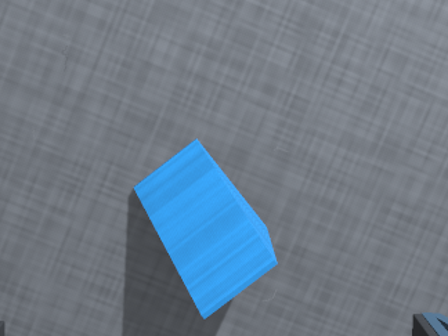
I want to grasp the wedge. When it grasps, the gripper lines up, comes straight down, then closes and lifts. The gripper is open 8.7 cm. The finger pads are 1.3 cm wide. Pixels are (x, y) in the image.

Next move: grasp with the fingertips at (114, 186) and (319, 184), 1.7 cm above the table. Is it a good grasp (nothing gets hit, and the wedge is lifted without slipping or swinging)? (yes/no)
no
